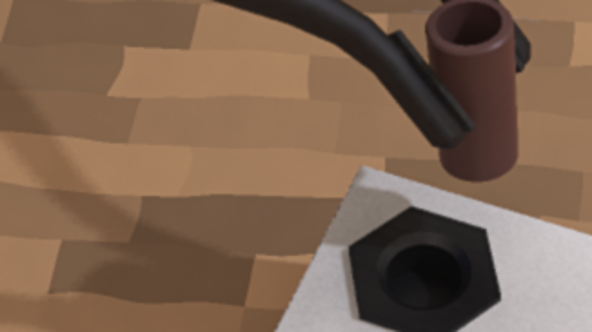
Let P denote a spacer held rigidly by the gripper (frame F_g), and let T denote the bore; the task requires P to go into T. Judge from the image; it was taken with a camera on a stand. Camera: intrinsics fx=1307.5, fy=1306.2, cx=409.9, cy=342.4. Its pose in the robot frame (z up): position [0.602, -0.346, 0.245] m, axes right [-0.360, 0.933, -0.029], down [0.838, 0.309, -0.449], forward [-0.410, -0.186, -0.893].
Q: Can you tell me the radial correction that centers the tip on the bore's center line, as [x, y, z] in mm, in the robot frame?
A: [13.9, -5.1, 1.1]
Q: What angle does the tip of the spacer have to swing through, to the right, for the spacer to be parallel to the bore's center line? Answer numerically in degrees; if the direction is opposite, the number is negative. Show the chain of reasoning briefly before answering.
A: Tip at [478, 153]
20 mm back along its center line: [472, 69]
If it were straight, that would be at [484, 76]
The difference has a component of 11.9 px to the left
At about 5.94 px/mm, that's 11.9 / 5.94 = 2.0 mm
Its tail end leans asin(2.0 / 20) = 6° that way, so its tip points to the right
Answer: -6
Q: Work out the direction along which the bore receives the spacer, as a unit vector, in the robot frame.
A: [0.08, 0.00, -1.00]
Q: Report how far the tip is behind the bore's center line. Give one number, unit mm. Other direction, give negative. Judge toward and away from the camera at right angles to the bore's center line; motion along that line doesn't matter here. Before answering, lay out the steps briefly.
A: Tip at [478, 153], bore at [423, 270]
Gap along the axis ≈ 21.4 mm
Pushed straight in, it lands at [473, 223]
Its miss has a component of 49.2 px away from the viewer
Scale that way ≈ 4.23 px/mm
Offset = 49.2 / 4.23 = 11.6 mm
Answer: 11.6
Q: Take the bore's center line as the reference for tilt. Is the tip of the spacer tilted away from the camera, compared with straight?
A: No
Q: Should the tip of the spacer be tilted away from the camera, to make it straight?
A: Yes
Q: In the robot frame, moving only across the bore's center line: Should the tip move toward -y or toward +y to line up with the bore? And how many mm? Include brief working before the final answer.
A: Move to the right ≈ -9.2 mm, along [-0.31, 0.95, -0.03]
Move away from the viewer ≈ -11.6 mm, along [-0.95, -0.31, -0.08]
y: -9.2 × 0.95 + -11.6 × -0.31 = -5.1 mm
Answer: -y, 5.1 mm
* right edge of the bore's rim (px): [462, 272]
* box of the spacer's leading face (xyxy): [439, 125, 518, 182]
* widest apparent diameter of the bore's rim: 77 px
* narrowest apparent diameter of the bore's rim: 63 px
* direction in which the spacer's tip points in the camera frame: [0.10, 0.60, 0.80]
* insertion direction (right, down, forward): [0.00, 0.52, 0.86]
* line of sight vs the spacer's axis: 45 degrees
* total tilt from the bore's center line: 8 degrees
